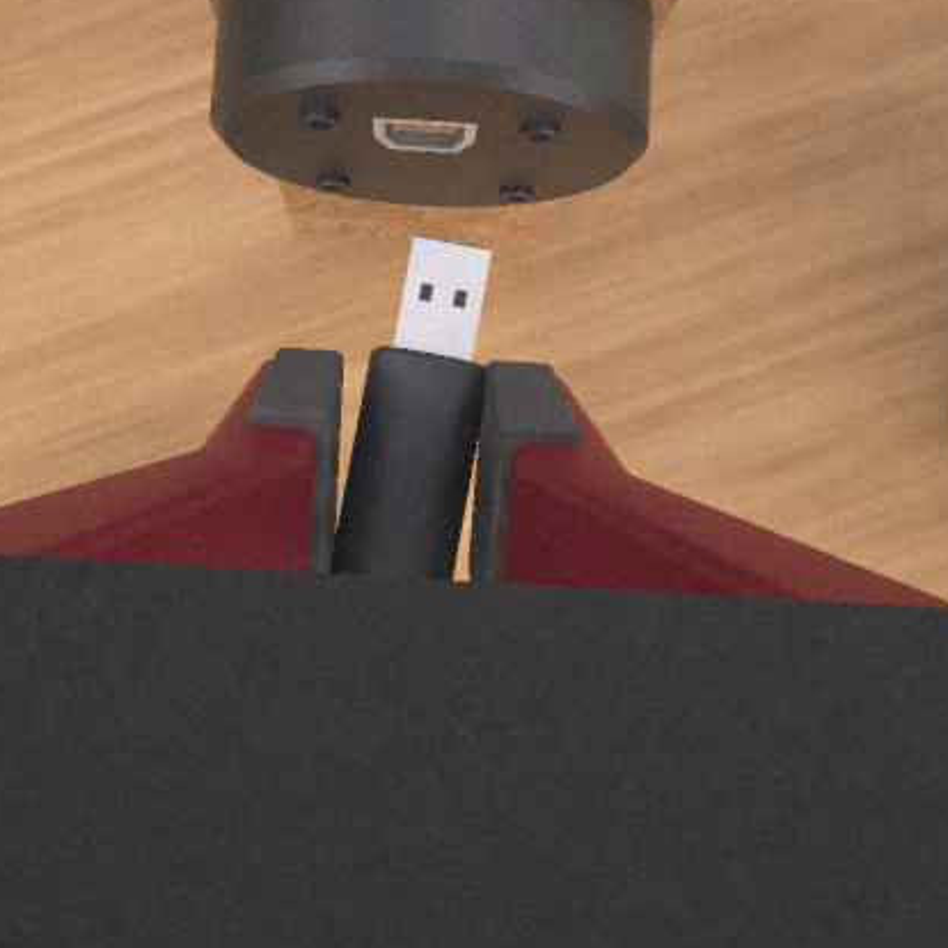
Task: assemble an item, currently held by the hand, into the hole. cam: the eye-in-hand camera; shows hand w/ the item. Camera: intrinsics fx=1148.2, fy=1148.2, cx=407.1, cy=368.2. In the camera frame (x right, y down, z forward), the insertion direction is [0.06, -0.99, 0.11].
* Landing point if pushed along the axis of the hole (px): (456, 145)
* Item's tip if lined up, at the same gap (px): (418, 241)
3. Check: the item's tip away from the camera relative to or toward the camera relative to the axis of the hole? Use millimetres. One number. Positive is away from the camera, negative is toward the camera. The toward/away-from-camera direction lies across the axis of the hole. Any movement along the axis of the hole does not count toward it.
2.6
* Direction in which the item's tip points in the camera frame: [0.18, -0.98, 0.12]
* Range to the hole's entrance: 12.2 cm
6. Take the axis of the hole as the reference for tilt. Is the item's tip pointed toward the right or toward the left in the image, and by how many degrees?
Toward the right, 7°
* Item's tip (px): (451, 249)
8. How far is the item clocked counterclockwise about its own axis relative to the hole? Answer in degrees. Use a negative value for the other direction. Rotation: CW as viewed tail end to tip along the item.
-1
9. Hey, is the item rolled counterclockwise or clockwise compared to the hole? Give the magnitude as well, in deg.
Clockwise, 1°
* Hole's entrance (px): (424, 136)
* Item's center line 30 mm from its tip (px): (398, 532)
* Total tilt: 7°
